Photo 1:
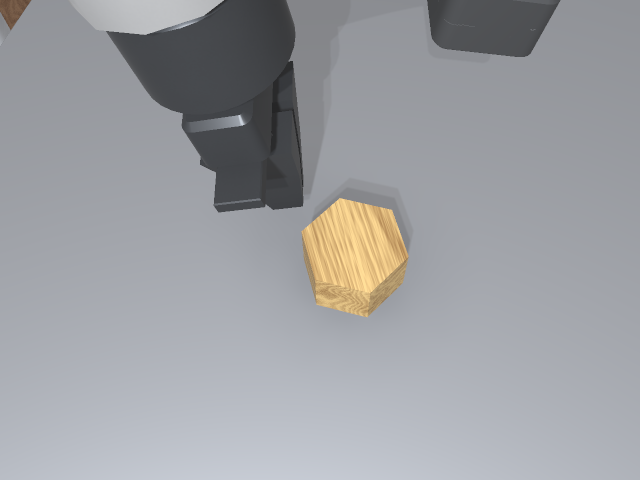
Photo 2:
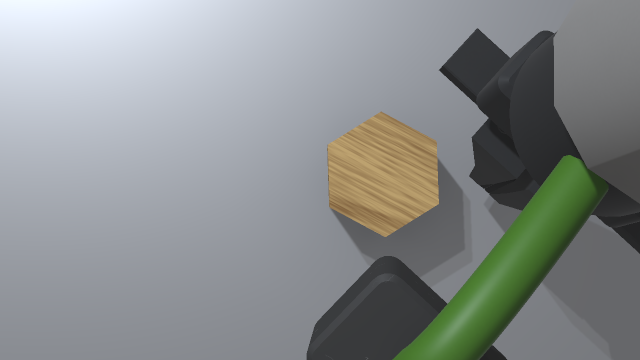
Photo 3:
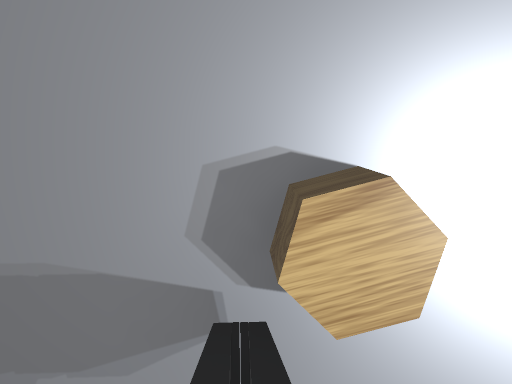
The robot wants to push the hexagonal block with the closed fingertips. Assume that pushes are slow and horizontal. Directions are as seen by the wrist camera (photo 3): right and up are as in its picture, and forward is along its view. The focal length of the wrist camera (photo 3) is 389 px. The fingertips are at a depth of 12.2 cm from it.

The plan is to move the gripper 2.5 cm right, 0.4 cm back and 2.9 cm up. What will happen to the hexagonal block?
It slides, and turns clockwise by about 15° (seen from above).
